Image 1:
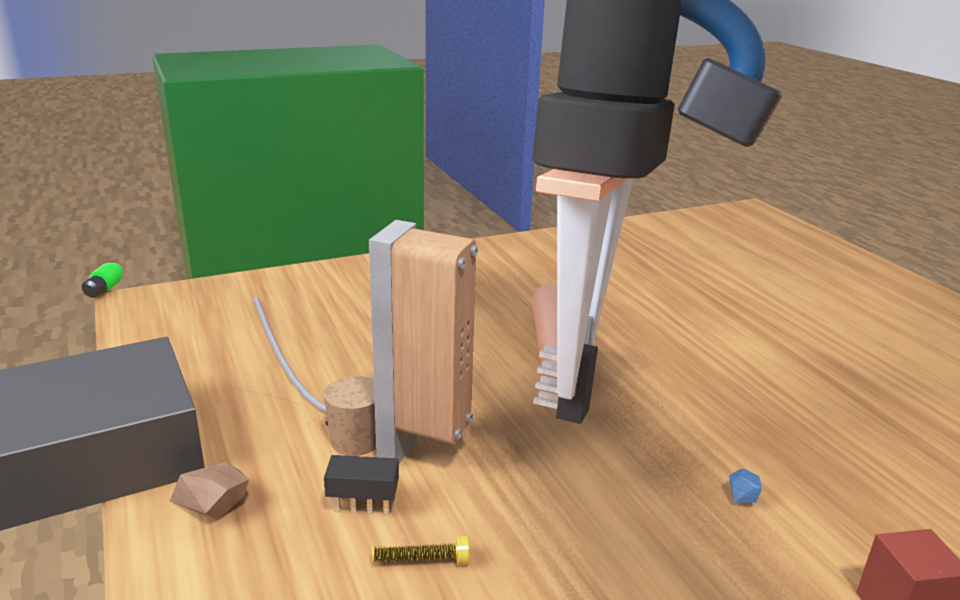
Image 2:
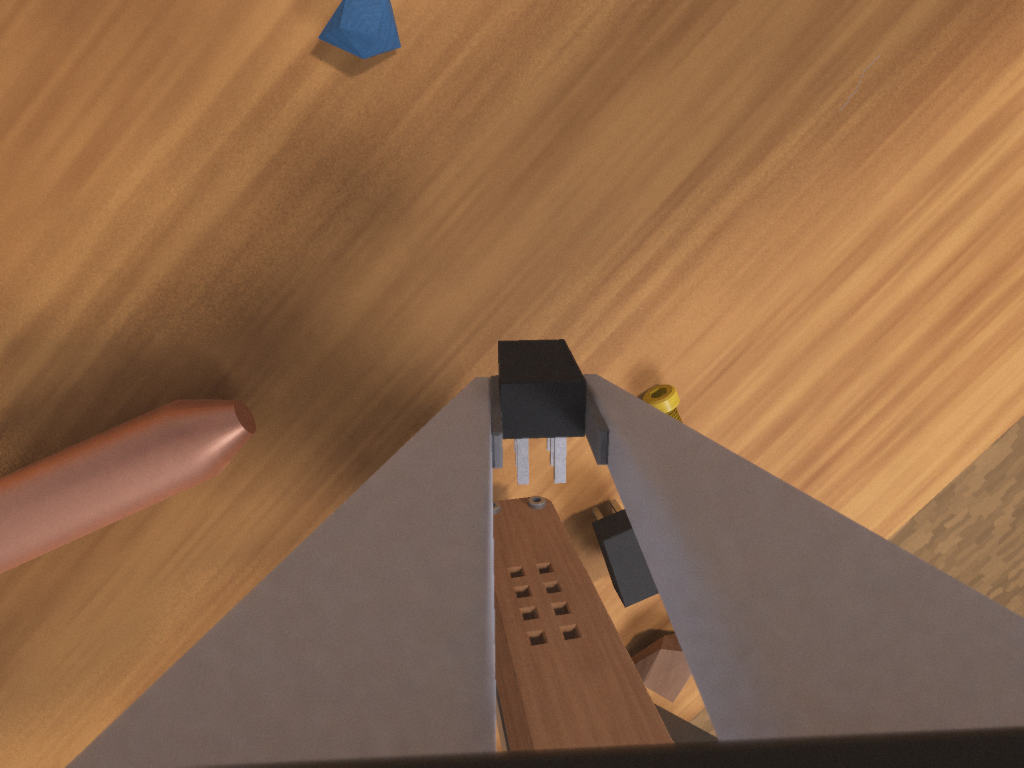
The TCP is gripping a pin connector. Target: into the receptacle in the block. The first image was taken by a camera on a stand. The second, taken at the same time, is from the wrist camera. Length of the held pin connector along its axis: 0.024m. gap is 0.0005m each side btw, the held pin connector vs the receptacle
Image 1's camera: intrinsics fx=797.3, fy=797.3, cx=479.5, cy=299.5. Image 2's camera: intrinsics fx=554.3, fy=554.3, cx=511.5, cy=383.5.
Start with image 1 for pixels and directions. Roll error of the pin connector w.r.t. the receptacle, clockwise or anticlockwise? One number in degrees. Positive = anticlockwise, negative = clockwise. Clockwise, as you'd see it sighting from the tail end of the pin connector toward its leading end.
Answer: -8.9
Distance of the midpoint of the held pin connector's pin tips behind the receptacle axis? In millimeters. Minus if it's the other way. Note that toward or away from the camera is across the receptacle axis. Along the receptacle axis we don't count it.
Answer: 2.5
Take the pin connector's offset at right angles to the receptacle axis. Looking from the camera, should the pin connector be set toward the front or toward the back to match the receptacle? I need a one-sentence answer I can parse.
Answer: It should be set toward the front.
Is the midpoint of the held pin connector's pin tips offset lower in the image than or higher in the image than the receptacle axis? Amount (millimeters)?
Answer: Lower, 3.9 mm
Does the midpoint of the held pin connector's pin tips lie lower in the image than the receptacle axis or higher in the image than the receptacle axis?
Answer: Lower
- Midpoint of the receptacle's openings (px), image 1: (465, 349)
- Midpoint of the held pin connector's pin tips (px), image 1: (539, 374)
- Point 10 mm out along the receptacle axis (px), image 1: (484, 353)
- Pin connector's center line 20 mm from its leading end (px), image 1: (580, 383)
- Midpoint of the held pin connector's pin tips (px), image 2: (536, 456)
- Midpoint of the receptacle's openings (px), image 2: (541, 599)
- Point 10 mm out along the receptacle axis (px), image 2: (541, 566)
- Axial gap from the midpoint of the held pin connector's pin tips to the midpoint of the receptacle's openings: 38.0 mm
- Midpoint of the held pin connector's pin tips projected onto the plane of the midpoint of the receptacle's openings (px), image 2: (536, 587)
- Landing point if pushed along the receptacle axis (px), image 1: (465, 357)
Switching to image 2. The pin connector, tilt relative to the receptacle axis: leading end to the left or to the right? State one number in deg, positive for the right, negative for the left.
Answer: 0.0
